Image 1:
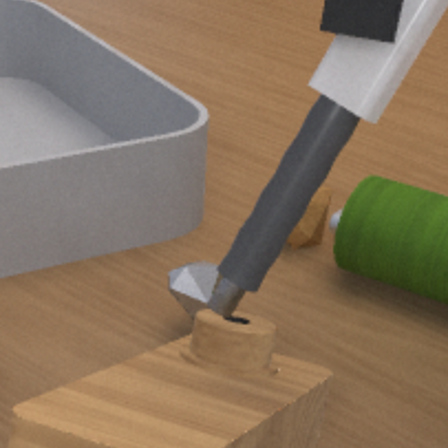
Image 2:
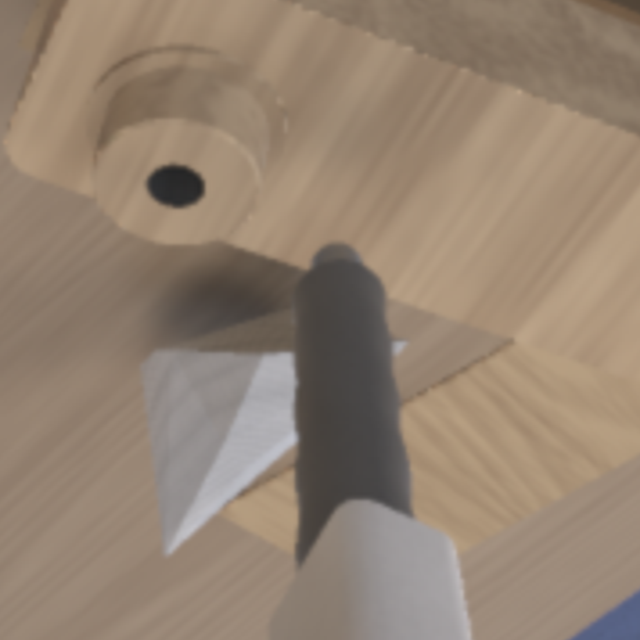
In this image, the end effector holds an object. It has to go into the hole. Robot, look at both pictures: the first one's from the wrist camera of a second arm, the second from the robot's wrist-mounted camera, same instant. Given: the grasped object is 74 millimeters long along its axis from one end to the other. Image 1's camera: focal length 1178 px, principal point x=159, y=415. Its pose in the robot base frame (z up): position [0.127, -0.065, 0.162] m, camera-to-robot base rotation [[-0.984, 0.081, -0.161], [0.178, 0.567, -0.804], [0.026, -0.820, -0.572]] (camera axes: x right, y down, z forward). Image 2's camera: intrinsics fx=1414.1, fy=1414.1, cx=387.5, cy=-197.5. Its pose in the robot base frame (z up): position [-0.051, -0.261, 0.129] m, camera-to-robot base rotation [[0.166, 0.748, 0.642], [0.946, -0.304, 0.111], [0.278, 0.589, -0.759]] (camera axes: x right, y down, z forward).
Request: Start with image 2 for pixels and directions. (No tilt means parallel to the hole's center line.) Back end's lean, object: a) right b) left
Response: a
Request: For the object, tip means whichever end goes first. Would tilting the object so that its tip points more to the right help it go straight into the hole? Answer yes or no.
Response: yes
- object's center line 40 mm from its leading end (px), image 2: x=357, y=534
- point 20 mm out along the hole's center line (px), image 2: x=145, y=346
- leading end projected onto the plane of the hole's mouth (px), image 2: x=338, y=228
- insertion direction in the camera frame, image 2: [0.01, -0.49, 0.87]
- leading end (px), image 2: x=336, y=265
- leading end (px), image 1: x=218, y=310
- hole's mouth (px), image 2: x=175, y=186
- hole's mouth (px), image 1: x=236, y=319
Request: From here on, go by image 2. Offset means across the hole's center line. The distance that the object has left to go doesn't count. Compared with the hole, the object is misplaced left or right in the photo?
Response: Right
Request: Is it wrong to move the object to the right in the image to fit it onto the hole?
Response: Yes
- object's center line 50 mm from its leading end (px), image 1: x=353, y=84
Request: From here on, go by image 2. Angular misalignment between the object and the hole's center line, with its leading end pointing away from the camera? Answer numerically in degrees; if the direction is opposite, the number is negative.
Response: +20
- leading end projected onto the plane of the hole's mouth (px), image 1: x=214, y=335
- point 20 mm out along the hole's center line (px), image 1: x=254, y=228
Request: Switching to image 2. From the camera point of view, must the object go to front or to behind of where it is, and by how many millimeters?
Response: To front, 3.8 mm
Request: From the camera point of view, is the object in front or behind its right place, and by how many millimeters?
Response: Behind, 3.8 mm
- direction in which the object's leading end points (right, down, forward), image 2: [-0.07, -0.18, 0.98]
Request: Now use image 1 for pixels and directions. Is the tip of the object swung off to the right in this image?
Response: No.
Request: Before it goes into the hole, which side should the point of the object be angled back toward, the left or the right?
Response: It should be angled back toward the right.
